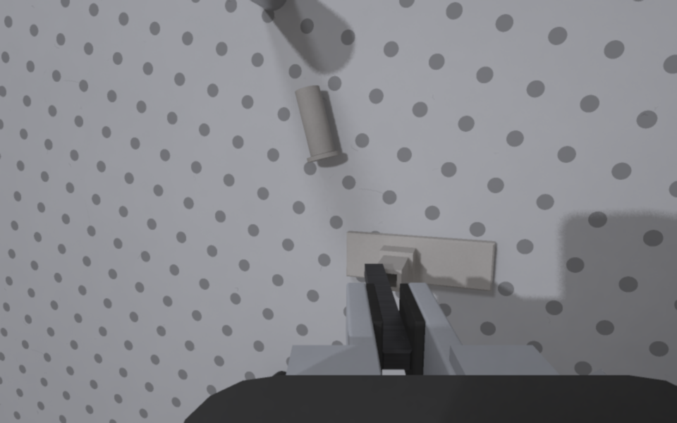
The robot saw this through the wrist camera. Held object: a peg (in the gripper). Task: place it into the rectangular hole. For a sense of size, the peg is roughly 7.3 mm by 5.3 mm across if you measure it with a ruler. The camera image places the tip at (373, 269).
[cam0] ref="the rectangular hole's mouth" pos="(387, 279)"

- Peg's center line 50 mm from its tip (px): (388, 328)
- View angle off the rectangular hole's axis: 22°
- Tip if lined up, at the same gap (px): (386, 281)
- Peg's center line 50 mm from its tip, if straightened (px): (335, 321)
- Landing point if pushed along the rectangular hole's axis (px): (374, 268)

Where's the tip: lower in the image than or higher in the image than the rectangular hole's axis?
Higher

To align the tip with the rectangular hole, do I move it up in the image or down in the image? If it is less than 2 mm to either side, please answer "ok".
Down

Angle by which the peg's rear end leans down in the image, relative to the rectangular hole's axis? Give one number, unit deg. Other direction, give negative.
1

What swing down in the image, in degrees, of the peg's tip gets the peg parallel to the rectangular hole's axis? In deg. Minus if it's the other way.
1

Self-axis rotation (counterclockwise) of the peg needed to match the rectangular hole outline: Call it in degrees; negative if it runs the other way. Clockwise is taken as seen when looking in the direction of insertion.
0

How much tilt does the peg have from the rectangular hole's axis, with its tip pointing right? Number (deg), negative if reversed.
-17

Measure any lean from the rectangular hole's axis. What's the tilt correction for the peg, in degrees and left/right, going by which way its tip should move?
17° right
